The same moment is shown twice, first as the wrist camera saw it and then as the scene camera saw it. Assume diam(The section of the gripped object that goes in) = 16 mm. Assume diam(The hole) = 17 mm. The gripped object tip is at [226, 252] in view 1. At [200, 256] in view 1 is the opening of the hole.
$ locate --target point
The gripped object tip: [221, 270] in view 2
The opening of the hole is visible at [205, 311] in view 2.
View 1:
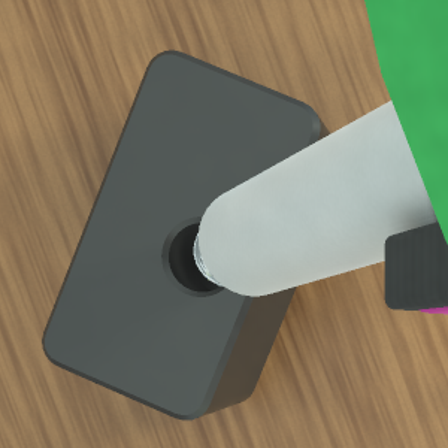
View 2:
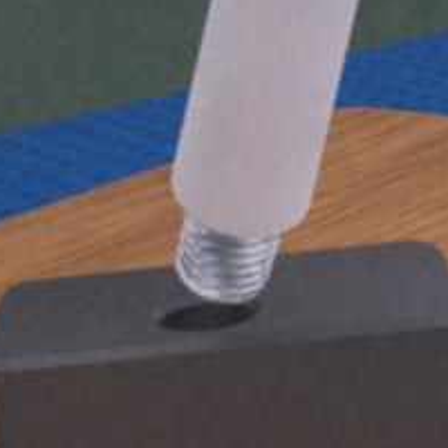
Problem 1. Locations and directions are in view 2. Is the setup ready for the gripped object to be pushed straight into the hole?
No. Tilt the gripped object's rear end 13° to the left and 30° away from the viewer, pivoting on its tip. Move the gripped object 3.5 mm to the left and 8.8 mm away from the viewer. Then push it straight in.
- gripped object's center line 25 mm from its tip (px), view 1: [260, 238]
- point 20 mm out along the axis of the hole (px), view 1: [169, 249]
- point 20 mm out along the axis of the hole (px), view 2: [192, 201]
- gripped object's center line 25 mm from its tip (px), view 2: [246, 163]
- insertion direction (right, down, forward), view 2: [0.13, 0.96, 0.23]
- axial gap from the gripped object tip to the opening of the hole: 9.9 mm
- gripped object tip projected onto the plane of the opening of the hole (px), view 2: [228, 326]
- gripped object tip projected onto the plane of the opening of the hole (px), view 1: [238, 256]
